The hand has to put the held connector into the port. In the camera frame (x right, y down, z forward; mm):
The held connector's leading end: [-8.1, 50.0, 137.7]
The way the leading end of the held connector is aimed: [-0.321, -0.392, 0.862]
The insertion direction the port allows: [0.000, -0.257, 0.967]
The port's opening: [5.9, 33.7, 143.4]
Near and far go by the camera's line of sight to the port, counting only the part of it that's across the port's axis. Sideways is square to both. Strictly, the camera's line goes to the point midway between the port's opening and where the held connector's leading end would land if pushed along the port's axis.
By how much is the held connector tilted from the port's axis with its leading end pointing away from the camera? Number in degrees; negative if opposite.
-9
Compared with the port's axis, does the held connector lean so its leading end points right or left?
left
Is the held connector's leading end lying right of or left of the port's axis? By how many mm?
left, 13.8 mm
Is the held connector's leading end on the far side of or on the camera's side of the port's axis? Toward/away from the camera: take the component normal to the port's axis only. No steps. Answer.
far side
